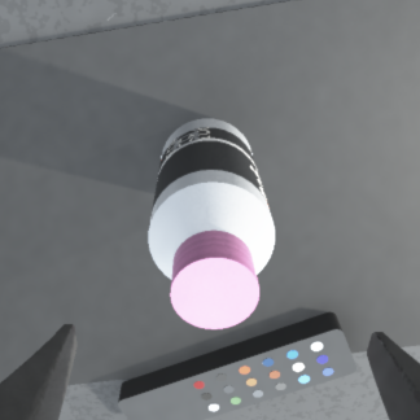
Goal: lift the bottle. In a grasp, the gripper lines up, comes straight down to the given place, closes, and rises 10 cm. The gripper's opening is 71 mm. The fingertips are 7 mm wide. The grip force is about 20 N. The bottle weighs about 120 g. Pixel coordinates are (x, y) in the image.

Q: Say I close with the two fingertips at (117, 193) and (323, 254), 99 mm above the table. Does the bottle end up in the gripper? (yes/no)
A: no
